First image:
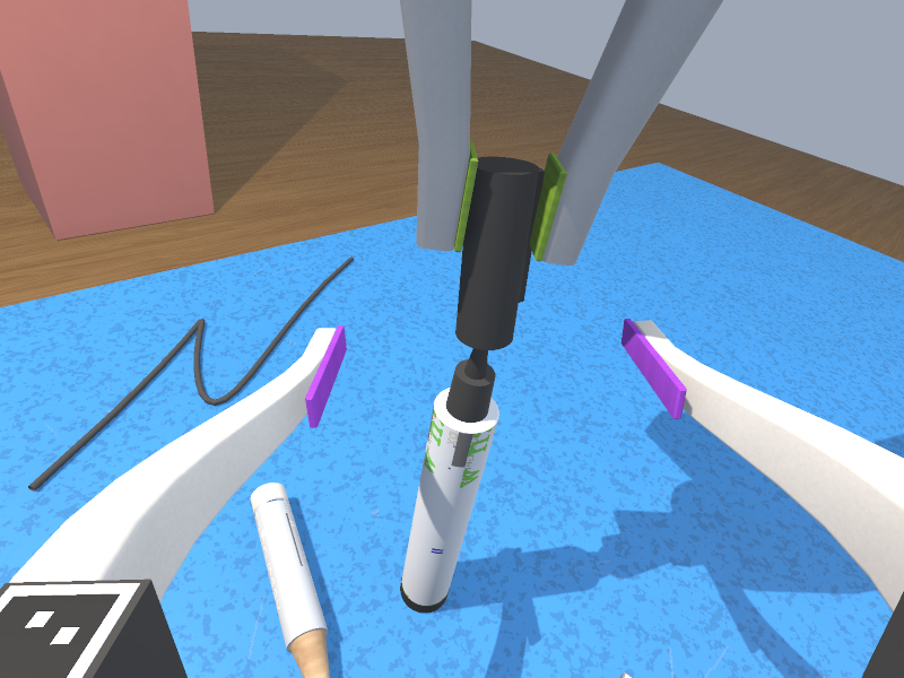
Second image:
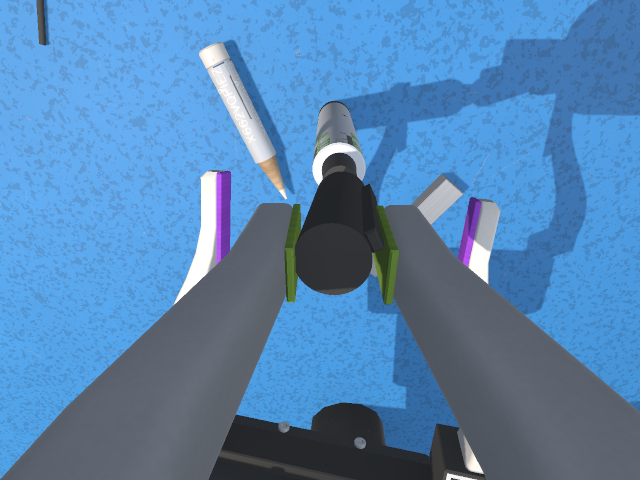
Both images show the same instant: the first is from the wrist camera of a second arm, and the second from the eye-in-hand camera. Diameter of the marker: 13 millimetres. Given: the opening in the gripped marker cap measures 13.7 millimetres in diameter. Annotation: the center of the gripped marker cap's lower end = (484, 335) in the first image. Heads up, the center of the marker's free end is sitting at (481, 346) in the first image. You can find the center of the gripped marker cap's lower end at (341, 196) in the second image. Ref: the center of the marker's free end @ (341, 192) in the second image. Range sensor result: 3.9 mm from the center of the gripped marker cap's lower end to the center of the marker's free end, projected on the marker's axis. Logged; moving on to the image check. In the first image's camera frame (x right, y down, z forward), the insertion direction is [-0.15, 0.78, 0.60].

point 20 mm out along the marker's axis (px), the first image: (496, 284)
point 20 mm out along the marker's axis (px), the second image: (343, 218)
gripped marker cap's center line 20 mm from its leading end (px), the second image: (338, 217)
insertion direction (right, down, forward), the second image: [0.02, -0.48, 0.88]
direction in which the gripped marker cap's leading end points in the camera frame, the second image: [0.10, -0.39, 0.92]
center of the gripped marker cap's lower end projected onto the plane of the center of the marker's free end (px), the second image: (341, 191)
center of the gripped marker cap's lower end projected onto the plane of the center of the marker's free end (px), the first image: (481, 346)
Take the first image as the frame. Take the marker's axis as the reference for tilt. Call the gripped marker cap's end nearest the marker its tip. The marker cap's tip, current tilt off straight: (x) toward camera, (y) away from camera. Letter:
x
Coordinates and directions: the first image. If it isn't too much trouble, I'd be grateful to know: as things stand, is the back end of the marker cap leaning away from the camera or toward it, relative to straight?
Away
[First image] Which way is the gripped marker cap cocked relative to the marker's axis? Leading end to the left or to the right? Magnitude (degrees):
right, 6 deg
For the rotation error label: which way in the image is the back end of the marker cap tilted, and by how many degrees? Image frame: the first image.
Left, 6°
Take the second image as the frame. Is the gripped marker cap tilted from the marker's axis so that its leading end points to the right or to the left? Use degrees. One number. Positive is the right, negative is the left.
+4
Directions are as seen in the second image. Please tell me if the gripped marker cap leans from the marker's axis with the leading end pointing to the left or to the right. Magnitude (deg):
right, 4 deg
